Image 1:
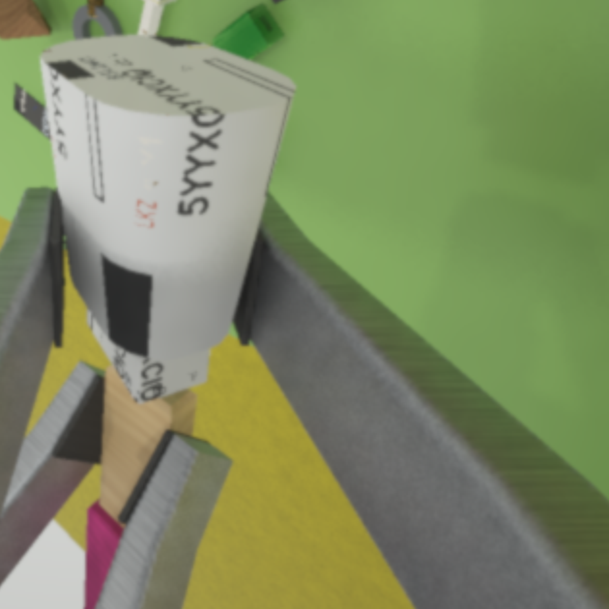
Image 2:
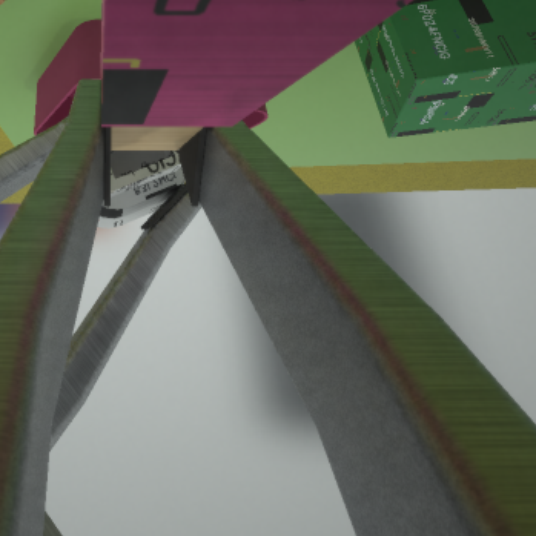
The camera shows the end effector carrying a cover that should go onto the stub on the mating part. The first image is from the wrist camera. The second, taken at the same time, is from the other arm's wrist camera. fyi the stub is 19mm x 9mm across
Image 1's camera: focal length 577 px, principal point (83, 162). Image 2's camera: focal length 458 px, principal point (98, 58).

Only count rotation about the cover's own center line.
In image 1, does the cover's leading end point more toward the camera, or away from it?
away
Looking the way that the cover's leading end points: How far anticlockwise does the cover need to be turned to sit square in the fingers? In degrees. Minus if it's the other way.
-22
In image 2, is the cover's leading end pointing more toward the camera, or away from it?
toward
